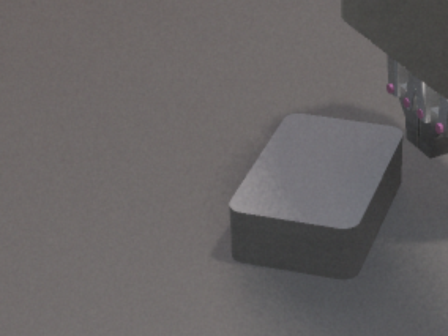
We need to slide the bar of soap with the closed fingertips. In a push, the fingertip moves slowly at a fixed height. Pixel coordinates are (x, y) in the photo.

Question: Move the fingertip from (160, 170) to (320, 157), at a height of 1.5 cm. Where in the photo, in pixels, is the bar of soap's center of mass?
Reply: (319, 191)

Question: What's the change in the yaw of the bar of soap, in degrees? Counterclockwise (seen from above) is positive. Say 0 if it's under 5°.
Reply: -36
